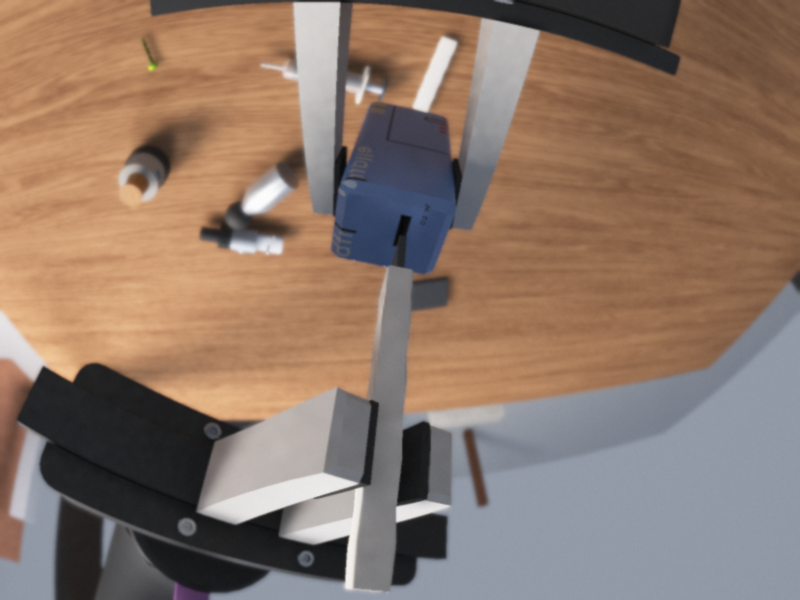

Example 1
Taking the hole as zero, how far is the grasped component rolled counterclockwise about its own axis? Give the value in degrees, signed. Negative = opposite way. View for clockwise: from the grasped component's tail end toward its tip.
0

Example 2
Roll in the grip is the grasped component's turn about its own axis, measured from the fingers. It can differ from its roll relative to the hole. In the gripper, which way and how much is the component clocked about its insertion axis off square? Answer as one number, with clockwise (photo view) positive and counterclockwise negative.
-26°

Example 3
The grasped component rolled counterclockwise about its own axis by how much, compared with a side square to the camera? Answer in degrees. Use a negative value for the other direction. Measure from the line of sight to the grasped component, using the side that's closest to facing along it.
-8

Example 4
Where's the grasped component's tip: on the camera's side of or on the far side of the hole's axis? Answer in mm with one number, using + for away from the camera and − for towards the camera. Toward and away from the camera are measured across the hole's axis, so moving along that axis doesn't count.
+0.1
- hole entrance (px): (401, 231)
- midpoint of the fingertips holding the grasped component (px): (400, 450)
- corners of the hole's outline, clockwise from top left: (401, 215), (410, 217), (402, 246), (393, 245)
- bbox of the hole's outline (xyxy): [393, 215, 410, 246]
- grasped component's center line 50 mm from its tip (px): (378, 458)
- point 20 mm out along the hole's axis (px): (396, 290)
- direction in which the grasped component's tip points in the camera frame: [0.06, -0.74, 0.67]
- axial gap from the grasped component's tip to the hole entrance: 6.8 mm
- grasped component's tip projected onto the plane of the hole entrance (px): (401, 231)
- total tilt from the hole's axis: 0°
